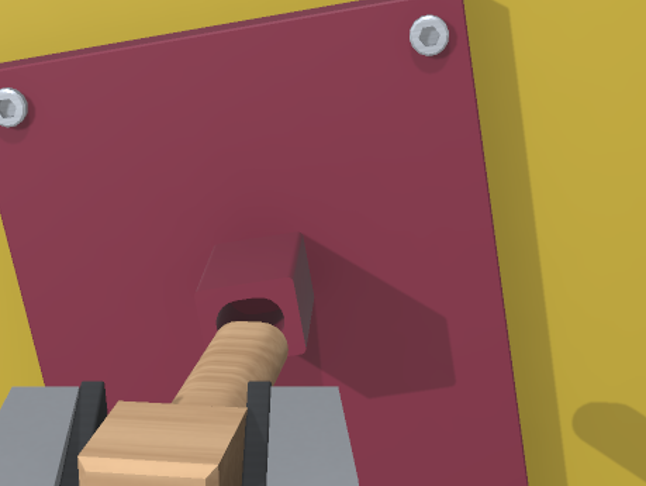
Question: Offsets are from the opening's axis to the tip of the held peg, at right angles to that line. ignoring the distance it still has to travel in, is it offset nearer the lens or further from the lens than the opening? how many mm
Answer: nearer the lens, 5 mm

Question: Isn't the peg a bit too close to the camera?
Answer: Yes

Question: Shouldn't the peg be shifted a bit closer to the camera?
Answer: No

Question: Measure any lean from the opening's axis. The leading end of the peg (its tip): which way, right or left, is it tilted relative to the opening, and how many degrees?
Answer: Right, 5°

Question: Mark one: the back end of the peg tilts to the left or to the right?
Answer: left

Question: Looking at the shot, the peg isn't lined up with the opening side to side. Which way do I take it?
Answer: Left

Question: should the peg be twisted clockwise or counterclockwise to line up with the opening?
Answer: counterclockwise

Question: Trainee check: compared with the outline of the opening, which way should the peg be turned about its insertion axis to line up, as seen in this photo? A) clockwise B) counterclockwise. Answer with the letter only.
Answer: B
